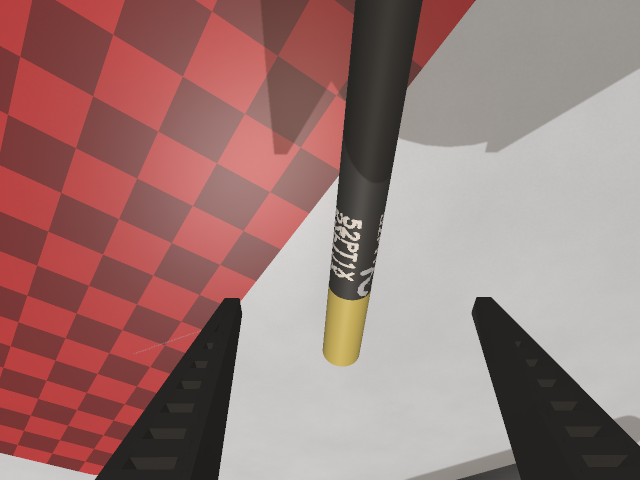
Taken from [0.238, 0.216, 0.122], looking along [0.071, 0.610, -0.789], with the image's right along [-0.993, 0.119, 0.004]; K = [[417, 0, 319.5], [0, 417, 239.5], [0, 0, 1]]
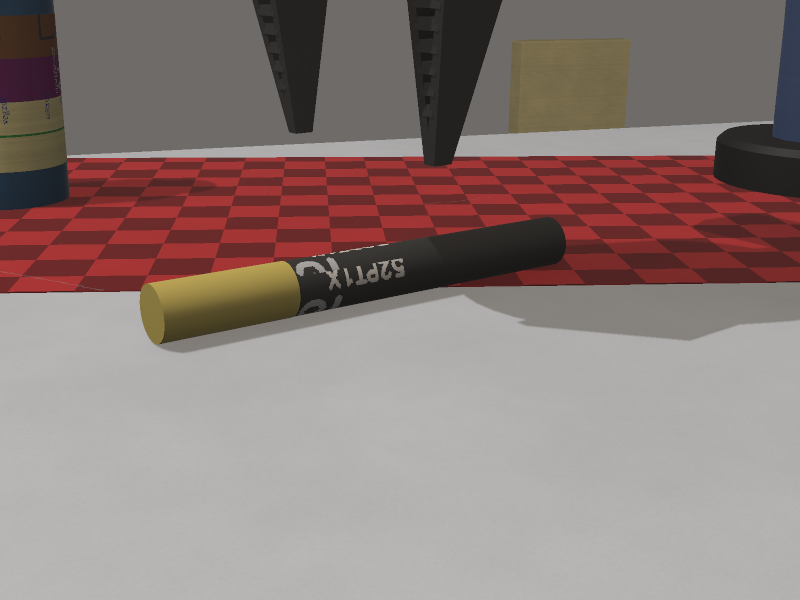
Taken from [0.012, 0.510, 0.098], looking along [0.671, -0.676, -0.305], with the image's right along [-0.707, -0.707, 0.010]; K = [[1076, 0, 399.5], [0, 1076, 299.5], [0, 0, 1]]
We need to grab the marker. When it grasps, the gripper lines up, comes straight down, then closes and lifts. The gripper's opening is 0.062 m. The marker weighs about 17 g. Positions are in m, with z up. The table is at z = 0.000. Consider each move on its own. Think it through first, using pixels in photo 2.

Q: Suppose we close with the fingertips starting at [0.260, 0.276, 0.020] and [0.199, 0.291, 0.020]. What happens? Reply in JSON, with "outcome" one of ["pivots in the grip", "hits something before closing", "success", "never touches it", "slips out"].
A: Open fingertips: [368, 208] and [478, 252]
Their height above the table: 0.020 m
Way in: clear.
Between the pads: nothing. They close 0.004 m short of it.
Answer: {"outcome": "never touches it"}

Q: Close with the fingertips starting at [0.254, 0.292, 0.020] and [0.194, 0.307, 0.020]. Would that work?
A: Open fingertips: [343, 219] and [454, 268]
Their height above the table: 0.020 m
Way in: clear.
Between the pads: nothing. They close 0.004 m short of it.
Answer: No

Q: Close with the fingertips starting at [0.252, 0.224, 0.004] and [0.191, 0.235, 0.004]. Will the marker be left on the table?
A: Open fingertips: [489, 233] and [616, 274]
Their height above the table: 0.004 m
Way in: clear.
The fingers overlap it by 0.012 m from their tips.
Width at the pads: 0.015 m
Once gripped, the pads press on it head-on.
Weight: about 17 g
Center of mass: [373, 273], 0.070 m horizontally from the middle of where it's gripped
The pads can hold that.
Answer: No

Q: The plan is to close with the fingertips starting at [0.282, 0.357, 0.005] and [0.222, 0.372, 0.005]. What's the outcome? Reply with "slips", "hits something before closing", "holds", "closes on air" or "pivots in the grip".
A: Open fingertips: [111, 289] and [186, 355]
Their height above the table: 0.005 m
Way in: clear.
The fingers overlap it by 0.012 m from their tips.
Width at the pads: 0.015 m
Once gripped, the pads press on it head-on.
Weight: about 17 g
Center of mass: [373, 273], 0.069 m horizontally from the middle of where it's gripped
The pads can hold that.
Answer: holds
